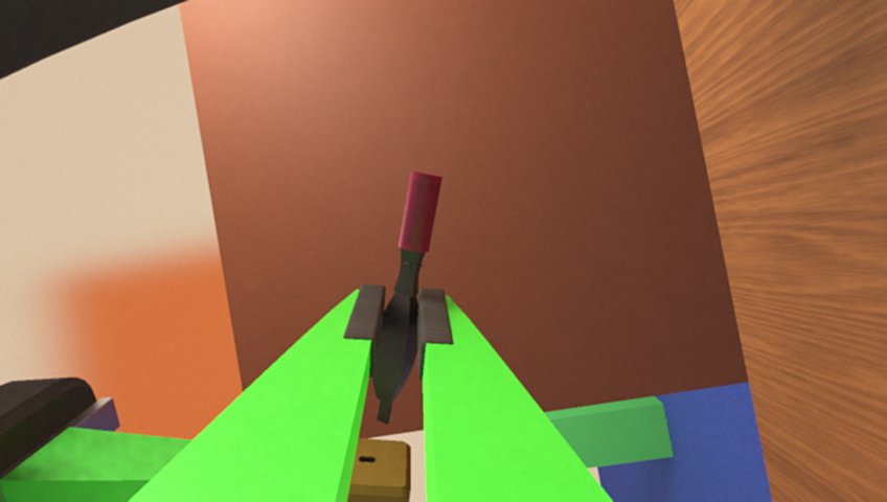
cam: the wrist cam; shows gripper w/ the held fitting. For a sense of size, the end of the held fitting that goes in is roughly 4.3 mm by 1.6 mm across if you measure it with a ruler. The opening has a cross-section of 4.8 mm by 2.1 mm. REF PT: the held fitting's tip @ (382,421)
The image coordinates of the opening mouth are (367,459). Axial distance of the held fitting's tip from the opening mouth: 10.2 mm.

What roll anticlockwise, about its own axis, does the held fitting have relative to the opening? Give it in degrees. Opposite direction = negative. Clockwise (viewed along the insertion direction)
-26
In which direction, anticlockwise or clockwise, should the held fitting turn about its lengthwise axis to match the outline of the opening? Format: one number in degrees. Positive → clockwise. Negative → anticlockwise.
-26
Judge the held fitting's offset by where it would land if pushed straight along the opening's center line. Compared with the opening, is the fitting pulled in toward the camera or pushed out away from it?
Pushed out
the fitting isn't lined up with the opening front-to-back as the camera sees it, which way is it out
back, away from the camera
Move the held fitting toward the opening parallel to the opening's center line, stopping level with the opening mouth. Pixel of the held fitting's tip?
(379,449)
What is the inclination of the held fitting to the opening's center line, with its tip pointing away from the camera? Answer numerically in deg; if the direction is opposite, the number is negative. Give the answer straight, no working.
-2
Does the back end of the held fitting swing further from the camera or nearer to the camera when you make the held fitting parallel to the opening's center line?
nearer
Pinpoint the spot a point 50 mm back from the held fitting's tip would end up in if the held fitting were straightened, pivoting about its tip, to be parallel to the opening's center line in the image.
(399,267)
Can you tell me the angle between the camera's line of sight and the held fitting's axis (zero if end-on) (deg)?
57°
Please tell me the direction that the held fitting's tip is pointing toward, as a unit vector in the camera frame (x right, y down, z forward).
[-0.18, 0.97, 0.17]
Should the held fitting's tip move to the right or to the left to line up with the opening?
left
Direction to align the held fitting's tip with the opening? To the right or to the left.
left
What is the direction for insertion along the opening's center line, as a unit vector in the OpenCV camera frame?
[-0.12, 0.97, 0.21]
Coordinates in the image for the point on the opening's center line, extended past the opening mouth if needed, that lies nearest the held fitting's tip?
(370,429)
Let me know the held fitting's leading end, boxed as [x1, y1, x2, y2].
[375, 417, 390, 424]
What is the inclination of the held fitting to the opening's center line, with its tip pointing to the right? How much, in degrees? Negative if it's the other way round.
-4
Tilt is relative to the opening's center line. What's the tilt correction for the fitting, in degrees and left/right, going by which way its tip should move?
4° right
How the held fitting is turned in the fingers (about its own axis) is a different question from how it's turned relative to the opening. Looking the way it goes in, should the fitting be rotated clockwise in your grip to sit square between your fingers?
No
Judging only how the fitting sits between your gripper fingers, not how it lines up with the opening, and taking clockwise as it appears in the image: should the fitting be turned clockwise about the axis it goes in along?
No
